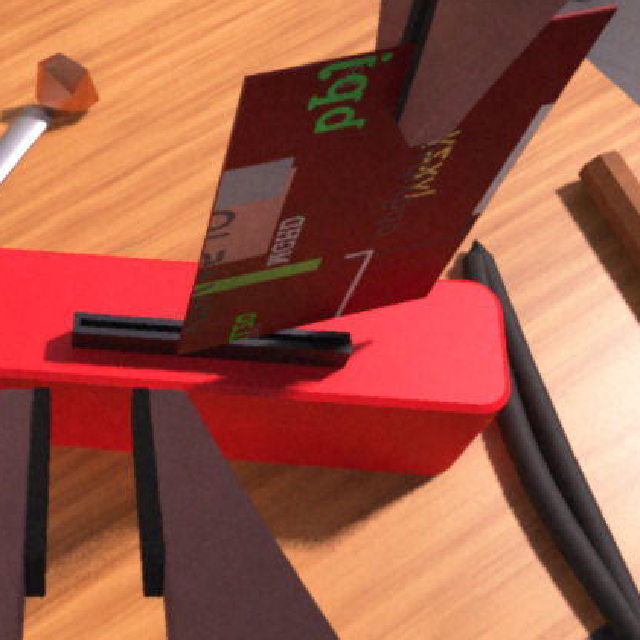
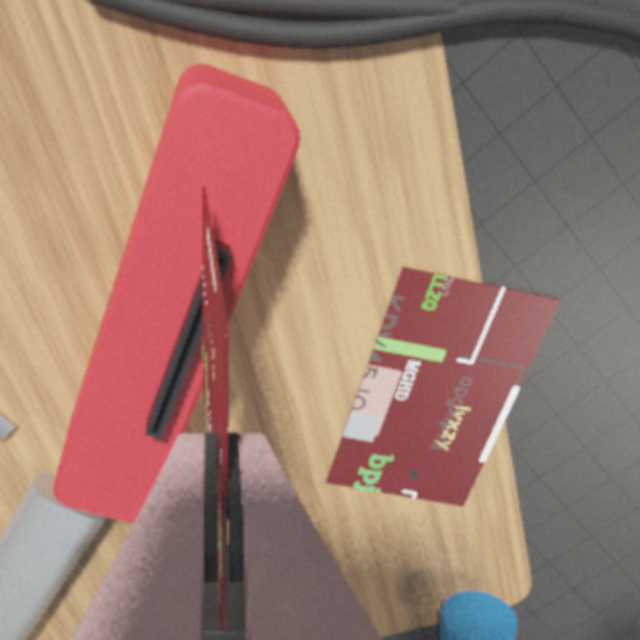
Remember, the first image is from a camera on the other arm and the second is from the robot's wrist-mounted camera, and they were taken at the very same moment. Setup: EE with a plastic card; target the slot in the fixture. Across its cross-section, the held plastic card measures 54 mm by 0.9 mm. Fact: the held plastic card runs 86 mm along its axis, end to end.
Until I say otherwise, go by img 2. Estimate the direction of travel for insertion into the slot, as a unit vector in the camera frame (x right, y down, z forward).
[-0.02, -0.47, 0.88]
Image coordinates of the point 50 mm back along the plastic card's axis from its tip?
(213, 387)
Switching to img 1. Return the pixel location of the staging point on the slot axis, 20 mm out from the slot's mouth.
(221, 284)
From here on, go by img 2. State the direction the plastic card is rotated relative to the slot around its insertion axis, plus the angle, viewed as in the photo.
counterclockwise, 20°
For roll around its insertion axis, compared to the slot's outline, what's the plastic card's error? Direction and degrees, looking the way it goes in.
Counterclockwise 20°
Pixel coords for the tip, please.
(204, 294)
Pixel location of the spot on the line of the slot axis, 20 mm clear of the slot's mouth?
(185, 387)
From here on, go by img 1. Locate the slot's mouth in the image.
(211, 332)
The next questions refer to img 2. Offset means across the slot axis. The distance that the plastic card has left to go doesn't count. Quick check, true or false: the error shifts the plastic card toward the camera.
True
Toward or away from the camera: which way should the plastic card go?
Away from the camera
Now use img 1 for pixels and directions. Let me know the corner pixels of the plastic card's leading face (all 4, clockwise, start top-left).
(182, 349), (418, 295), (419, 299), (184, 353)
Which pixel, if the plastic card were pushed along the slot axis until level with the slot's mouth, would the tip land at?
(299, 333)
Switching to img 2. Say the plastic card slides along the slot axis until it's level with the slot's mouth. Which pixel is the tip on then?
(204, 288)
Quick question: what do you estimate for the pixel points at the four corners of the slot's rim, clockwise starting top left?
(216, 258), (223, 260), (157, 432), (151, 430)
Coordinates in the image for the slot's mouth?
(185, 350)
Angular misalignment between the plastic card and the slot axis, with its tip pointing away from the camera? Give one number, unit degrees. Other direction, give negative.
2
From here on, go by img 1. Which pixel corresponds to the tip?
(303, 324)
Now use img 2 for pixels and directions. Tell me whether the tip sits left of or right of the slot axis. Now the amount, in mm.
right, 5 mm
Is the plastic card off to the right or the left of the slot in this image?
The right
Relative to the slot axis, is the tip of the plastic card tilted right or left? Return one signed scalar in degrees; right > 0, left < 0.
-1
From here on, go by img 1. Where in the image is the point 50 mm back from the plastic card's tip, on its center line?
(366, 188)
